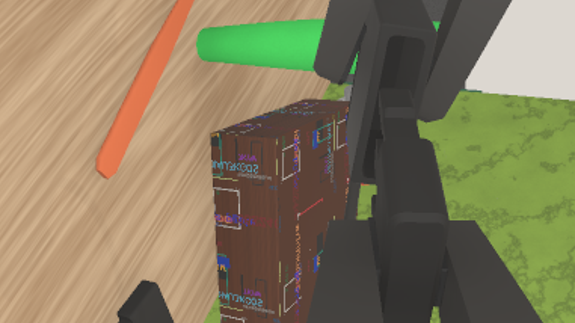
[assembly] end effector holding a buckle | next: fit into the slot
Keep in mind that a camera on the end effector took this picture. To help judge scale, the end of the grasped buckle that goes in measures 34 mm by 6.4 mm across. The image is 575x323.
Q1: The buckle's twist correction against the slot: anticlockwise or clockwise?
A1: The twist correction is clockwise.
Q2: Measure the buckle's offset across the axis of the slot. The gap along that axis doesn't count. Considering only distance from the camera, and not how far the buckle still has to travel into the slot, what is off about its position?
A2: It is too far from the camera
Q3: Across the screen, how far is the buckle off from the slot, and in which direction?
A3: 2.1 mm to the left
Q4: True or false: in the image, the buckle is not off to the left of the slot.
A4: False
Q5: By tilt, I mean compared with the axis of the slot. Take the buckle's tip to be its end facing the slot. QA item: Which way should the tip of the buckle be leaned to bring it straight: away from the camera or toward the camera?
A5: The tip should be leaned 2° away from the camera.
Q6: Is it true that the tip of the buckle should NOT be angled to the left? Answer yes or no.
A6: no
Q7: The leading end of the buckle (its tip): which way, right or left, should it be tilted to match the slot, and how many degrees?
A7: Left, 2°
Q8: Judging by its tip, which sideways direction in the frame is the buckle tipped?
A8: Right
